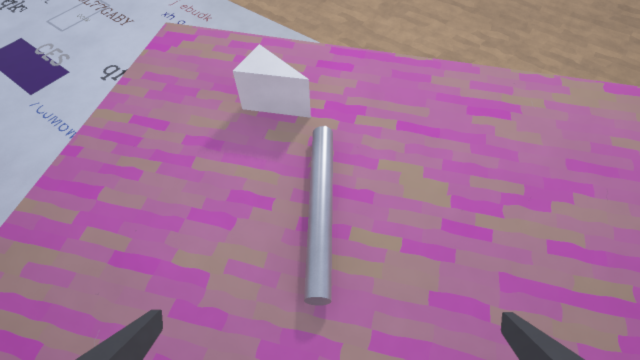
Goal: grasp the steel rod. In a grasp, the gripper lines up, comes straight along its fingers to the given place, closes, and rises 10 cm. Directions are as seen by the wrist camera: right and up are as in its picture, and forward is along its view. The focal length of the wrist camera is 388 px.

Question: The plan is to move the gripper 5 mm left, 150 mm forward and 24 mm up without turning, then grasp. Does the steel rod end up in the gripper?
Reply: No
